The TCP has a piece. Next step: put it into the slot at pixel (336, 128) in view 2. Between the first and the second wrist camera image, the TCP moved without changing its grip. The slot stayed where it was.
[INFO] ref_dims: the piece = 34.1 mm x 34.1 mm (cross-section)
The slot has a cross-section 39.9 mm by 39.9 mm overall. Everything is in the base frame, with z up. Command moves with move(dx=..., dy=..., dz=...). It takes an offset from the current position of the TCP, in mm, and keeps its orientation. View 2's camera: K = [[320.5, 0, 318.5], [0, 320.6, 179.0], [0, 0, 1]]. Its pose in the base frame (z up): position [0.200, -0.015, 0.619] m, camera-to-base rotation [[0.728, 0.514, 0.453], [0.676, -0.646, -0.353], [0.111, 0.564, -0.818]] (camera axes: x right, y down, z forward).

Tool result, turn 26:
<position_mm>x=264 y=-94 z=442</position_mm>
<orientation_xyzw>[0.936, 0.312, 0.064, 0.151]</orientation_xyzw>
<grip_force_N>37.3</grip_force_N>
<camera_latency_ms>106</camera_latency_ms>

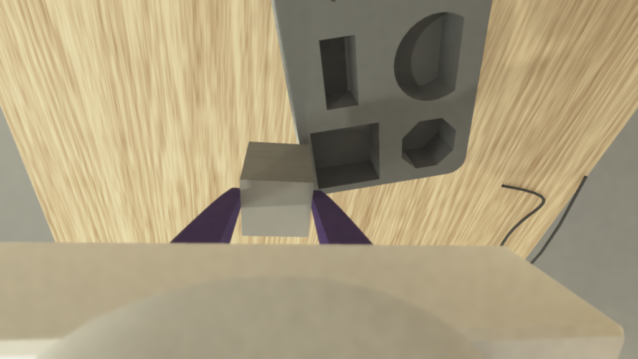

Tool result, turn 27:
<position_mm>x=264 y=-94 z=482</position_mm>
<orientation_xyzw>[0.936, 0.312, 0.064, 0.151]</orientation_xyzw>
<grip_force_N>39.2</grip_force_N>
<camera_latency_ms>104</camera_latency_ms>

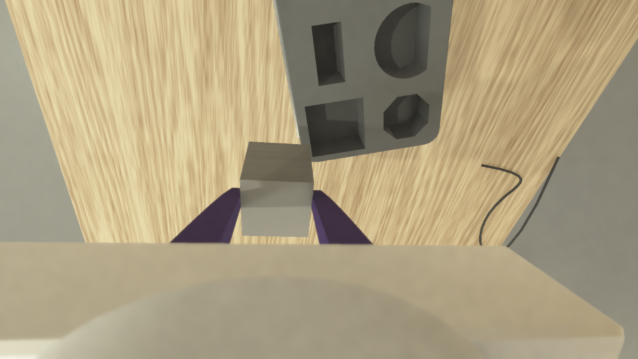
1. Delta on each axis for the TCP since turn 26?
x=0 y=0 z=40
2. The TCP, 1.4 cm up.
move(dx=0, dy=0, dz=14)
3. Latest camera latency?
104 ms
